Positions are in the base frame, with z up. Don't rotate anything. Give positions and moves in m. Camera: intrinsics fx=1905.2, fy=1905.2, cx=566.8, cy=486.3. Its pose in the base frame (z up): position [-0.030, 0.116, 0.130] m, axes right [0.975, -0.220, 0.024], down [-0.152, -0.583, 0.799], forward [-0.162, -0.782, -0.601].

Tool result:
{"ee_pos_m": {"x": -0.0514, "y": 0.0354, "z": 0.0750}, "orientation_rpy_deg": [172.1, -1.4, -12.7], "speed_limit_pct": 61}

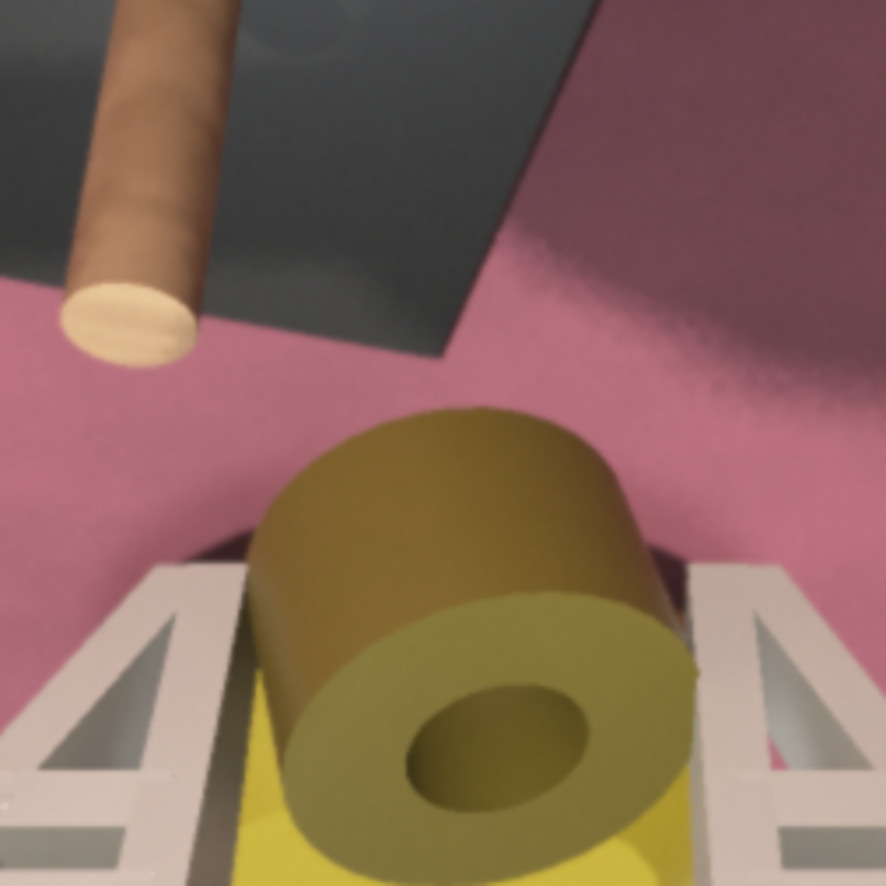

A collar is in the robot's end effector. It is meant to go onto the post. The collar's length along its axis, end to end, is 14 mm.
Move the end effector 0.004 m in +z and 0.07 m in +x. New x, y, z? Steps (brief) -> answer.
Now at {"x": -0.0514, "y": 0.0354, "z": 0.0750}
Move by {"x": 0.0700, "y": 0.0000, "z": 0.0040}
x: -0.0514 + 0.0700 = 0.0186
y: 0.0354 + 0.0000 = 0.0354
z: 0.0750 + 0.0040 = 0.0790
=> {"x": 0.0186, "y": 0.0354, "z": 0.0790}

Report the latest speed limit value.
61%

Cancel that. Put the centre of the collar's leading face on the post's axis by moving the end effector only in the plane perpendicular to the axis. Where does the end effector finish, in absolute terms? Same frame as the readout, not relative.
{"x": -0.0686, "y": 0.0406, "z": 0.0747}
